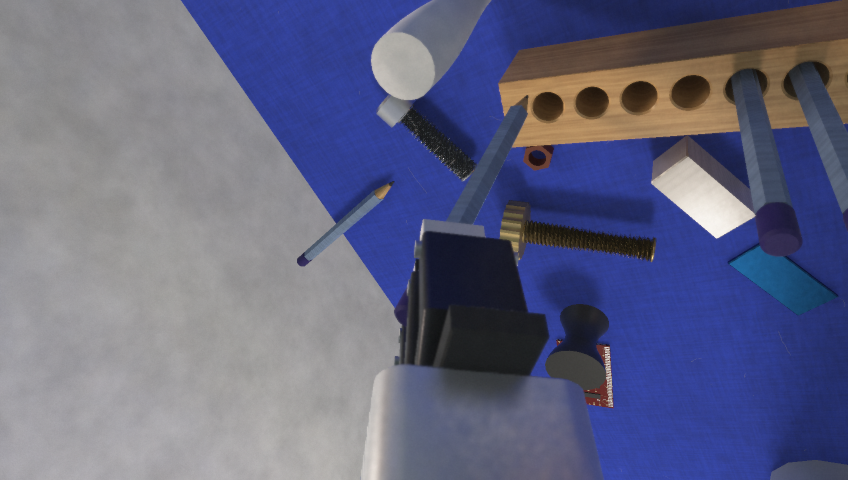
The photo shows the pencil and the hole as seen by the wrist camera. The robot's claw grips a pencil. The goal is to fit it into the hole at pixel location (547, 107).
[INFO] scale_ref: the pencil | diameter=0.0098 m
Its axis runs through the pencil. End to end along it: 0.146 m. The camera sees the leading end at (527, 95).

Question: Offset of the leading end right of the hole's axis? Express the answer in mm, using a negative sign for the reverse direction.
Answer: -11.2
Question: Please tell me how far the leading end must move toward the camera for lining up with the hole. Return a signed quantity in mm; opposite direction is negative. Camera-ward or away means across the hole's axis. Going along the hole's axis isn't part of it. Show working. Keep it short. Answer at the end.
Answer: Leading end at (527, 95), hole at (547, 107)
Gap along the axis ≈ 6.1 mm
Pushed straight in, it lands at (529, 90)
Its miss has a component of 8.2 px toward the camera
Scale that way ≈ 1.95 px/mm
Offset = 8.2 / 1.95 = 4.2 mm
Answer: -4.2
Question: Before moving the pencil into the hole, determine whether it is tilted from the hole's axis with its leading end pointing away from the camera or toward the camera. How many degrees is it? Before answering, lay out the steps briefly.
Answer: Leading end at (527, 95)
50 mm back along its center line: (499, 148)
If it were straight, that would be at (501, 146)
The difference has a component of 3.7 px away from the camera
At about 2.12 px/mm, that's 3.7 / 2.12 = 1.7 mm
Its back end leans asin(1.7 / 50) = 2° that way, so its leading end points toward the camera
Answer: toward, 2 degrees
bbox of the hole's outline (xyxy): [532, 92, 563, 121]
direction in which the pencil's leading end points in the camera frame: [0.37, -0.63, 0.69]
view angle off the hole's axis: 26 degrees
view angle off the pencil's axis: 28 degrees
